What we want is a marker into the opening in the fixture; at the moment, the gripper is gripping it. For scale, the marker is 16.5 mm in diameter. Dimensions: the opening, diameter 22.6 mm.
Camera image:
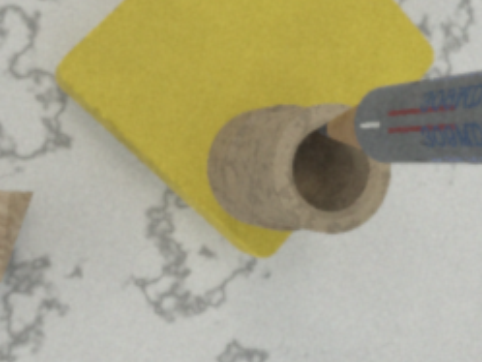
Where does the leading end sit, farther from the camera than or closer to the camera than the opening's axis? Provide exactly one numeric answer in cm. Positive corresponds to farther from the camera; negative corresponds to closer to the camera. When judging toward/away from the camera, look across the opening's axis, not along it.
-0.58
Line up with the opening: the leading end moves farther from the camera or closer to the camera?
Farther
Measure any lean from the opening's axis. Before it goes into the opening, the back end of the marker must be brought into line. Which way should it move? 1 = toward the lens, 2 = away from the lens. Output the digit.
1
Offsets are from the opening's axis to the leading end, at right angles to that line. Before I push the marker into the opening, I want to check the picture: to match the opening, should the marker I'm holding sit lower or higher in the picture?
lower
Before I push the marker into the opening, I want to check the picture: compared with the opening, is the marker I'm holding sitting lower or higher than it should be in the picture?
higher
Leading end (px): (321, 129)
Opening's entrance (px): (334, 168)
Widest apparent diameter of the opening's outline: 87 px
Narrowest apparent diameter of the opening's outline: 78 px
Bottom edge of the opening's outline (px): (336, 212)
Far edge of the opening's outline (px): (372, 166)
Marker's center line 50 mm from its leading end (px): (447, 120)
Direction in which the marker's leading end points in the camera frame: [-0.51, -0.03, 0.86]
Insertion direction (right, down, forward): [-0.46, -0.02, 0.89]
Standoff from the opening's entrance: 0.49 cm
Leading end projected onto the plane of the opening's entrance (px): (312, 130)
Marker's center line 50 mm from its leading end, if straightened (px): (434, 118)
